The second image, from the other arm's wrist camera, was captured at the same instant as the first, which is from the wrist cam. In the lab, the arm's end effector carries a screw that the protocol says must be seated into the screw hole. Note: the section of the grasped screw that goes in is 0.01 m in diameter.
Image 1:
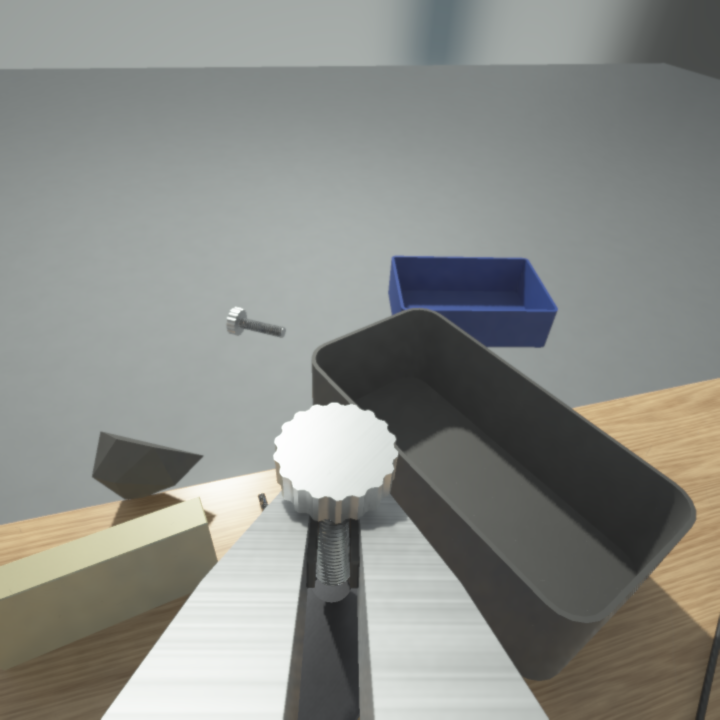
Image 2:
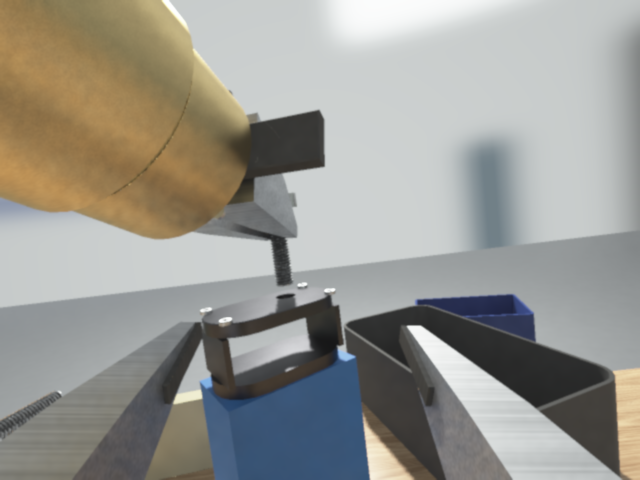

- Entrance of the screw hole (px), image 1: [331, 581]
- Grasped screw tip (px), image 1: [333, 568]
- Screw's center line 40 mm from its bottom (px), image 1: [335, 473]
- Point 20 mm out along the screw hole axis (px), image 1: [332, 541]
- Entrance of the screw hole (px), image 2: [285, 296]
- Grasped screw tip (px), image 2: [284, 284]
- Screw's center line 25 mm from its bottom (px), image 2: [278, 238]
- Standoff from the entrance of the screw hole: 6.4 mm
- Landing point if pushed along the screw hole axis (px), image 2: [286, 295]
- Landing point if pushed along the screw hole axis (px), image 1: [332, 580]
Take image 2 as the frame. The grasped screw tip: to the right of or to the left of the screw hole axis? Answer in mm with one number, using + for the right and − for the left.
0.3
